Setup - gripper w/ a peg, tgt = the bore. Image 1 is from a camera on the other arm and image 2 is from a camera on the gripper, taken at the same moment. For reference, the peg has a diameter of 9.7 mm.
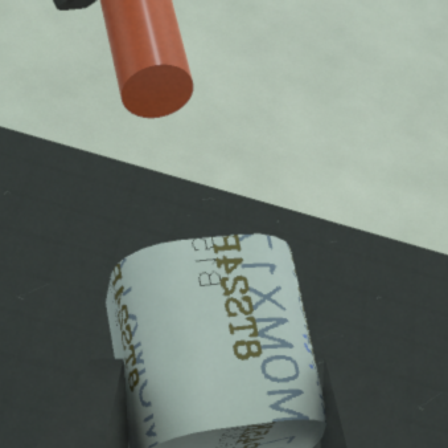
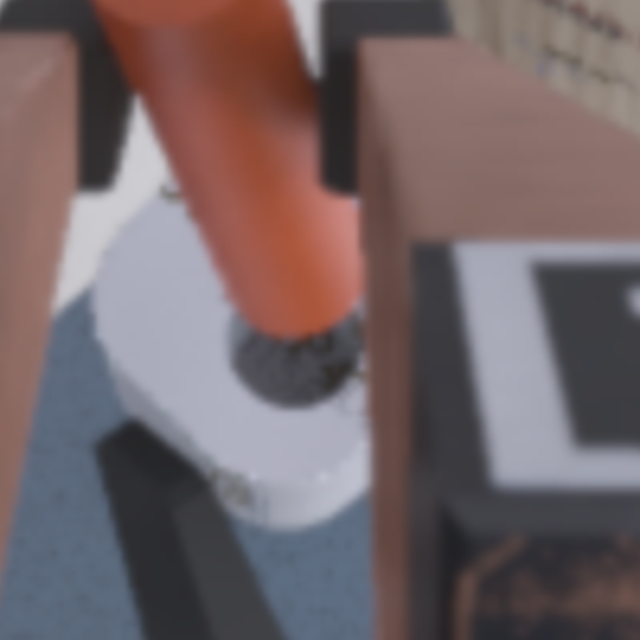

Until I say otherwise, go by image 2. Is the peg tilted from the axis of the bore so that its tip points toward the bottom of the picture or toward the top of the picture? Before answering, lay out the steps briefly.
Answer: Tip at [293, 263]
30 mm back along its center line: [223, 77]
If it were straight, that would be at [292, 144]
The difference has a component of 69.7 px toward the top of the picture
At about 17.51 px/mm, that's 69.7 / 17.51 = 4.0 mm
Its tail end leans asin(4.0 / 30) = 8° that way, so its tip points toward the bottom of the picture
So: Down
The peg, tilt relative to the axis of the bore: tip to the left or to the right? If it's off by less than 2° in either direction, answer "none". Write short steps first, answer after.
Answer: Tip at [293, 263]
30 mm back along its center line: [223, 77]
If it were straight, that would be at [292, 144]
The difference has a component of 69.1 px to the left
At about 18.11 px/mm, that's 69.1 / 18.11 = 3.8 mm
Its tail end leans asin(3.8 / 30) = 7° that way, so its tip points to the right
So: Right
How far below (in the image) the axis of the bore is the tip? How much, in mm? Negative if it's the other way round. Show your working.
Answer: Tip at [293, 263], bore at [294, 340]
Gap along the axis ≈ 25.6 mm
Pushed straight in, it lands at [294, 341]
Its miss has a component of 0.8 px toward the bottom of the picture
Scale that way ≈ 13.74 px/mm
Offset = 0.8 / 13.74 = 0.1 mm
So: 0.1
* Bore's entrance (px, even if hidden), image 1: [191, 269]
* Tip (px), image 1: [157, 92]
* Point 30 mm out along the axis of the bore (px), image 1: [152, 63]
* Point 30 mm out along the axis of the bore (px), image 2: [293, 247]
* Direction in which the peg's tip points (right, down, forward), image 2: [0.15, 0.46, 0.88]
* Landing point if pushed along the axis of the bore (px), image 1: [191, 269]
